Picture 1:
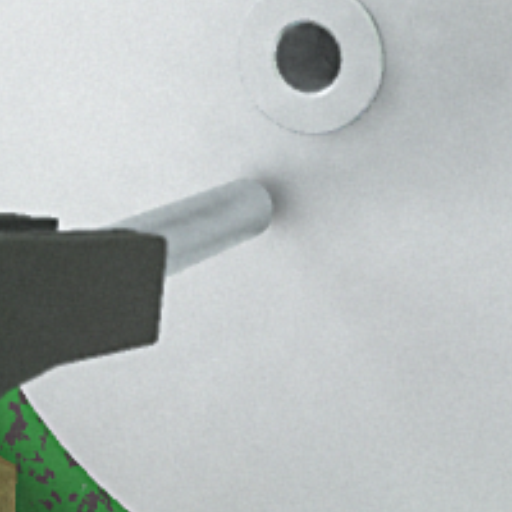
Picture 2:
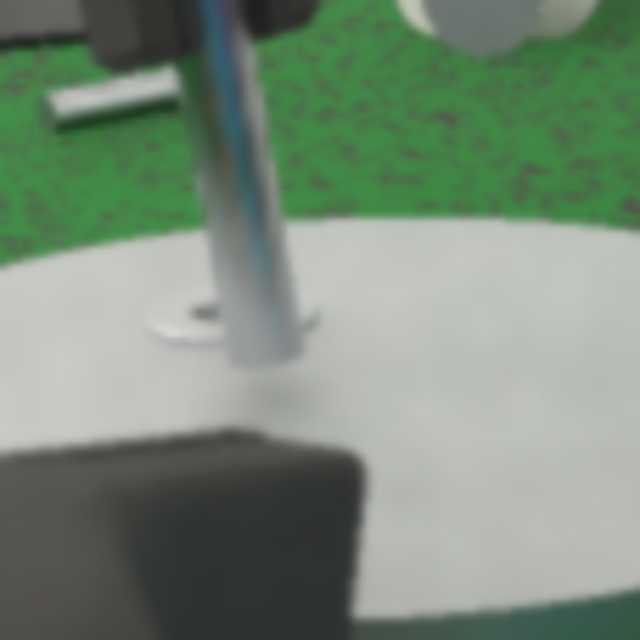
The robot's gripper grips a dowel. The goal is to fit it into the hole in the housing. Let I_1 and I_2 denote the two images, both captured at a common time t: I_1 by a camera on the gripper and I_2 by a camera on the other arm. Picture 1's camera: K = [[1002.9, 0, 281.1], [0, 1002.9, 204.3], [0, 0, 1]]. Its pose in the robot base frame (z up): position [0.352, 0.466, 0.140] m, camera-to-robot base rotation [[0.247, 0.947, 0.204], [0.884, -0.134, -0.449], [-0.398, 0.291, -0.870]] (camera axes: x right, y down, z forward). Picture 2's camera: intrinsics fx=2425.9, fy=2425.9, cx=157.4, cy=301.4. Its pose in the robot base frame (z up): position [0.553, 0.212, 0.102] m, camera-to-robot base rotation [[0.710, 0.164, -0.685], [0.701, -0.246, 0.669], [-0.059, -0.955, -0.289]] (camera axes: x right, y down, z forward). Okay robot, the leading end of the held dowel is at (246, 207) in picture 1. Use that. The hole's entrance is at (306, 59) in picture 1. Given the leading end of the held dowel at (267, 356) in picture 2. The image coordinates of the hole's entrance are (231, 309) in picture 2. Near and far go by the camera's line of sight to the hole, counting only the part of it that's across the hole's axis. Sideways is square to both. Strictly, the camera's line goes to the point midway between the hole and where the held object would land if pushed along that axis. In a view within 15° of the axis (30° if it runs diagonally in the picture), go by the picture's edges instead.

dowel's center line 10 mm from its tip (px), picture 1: (208, 223)
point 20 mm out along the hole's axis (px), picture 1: (241, 87)
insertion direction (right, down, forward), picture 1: [0.40, -0.29, 0.87]
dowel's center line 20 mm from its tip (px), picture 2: (236, 181)
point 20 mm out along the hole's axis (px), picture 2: (222, 146)
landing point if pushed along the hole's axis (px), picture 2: (268, 368)
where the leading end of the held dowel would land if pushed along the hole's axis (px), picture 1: (250, 204)

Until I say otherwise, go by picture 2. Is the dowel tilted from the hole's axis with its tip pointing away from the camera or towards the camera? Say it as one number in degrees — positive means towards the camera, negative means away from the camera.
0.7

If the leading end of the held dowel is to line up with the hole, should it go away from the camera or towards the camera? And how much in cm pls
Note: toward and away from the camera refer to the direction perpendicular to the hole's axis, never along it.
2.28 cm away

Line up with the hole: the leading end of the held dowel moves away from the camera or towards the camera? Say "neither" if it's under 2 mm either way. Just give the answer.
away

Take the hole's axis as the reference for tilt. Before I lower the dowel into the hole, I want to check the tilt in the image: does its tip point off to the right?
Yes

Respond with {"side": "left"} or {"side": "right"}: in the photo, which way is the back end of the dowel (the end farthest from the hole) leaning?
{"side": "left"}

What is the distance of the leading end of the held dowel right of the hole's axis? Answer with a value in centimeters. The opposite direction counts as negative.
0.39
